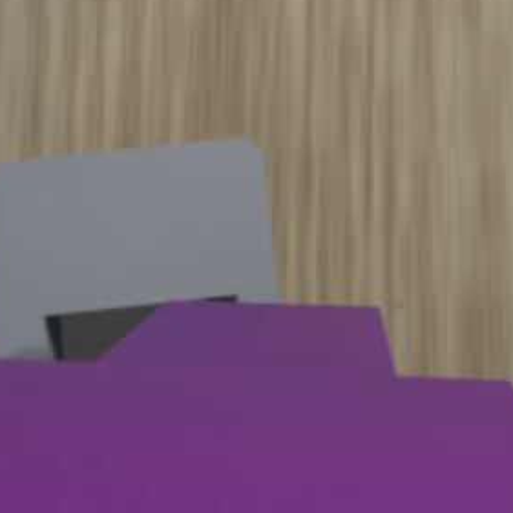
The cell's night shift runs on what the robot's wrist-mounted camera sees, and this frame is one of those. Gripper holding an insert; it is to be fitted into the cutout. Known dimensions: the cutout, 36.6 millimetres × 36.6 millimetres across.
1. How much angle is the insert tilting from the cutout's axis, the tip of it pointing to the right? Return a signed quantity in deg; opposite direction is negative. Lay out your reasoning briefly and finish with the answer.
Tip at (273, 409)
30 mm back along its center line: (258, 463)
If it were straight, that would be at (310, 455)
The difference has a component of 50.4 px to the left
At about 7.06 px/mm, that's 50.4 / 7.06 = 7.1 mm
Its rear end leans asin(7.1 / 30) = 14° that way, so its tip points to the right
=> +14
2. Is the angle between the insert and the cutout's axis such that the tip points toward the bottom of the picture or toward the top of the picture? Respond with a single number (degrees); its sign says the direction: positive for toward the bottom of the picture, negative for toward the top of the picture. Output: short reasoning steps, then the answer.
Tip at (273, 409)
30 mm back along its center line: (258, 463)
If it were straight, that would be at (310, 455)
The difference has a component of 8.7 px toward the bottom of the picture
At about 7.43 px/mm, that's 8.7 / 7.43 = 1.2 mm
Its rear end leans asin(1.2 / 30) = 2° that way, so its tip points toward the top of the picture
=> -2
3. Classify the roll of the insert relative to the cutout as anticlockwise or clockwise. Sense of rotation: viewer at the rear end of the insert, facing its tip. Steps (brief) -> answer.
Across its tip, its midline runs from (176, 404) to (373, 414)
Matched to the cutout, that would run from (176, 415) to (373, 403)
So it's rolled about 6° clockwise
=> Clockwise
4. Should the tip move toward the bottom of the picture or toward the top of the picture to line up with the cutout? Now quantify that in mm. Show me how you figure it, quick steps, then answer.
Tip at (273, 409), cutout at (150, 405)
Gap along the axis ≈ 16.8 mm
Pushed straight in, it lands at (257, 390)
Its miss has a component of 14.2 px toward the top of the picture
Scale that way ≈ 5.55 px/mm
Offset = 14.2 / 5.55 = 2.6 mm
=> Down, 2.6 mm
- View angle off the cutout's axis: 12°
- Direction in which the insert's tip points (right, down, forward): [0.19, 0.09, 0.98]
